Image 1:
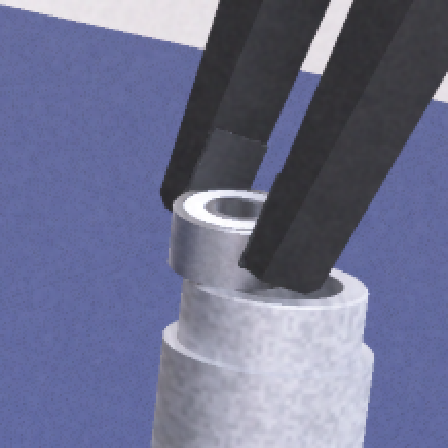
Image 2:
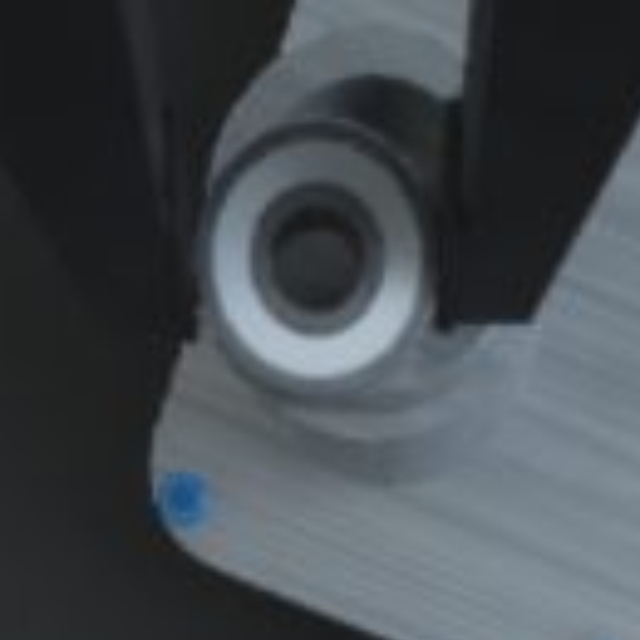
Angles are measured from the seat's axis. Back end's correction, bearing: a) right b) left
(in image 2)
b

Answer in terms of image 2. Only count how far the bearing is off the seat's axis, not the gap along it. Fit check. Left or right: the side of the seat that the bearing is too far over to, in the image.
Left

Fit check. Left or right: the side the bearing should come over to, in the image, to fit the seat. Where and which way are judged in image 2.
Right

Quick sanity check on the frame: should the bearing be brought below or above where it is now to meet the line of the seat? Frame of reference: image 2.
Above

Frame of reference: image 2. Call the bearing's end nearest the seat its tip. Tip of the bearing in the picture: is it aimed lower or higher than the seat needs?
higher
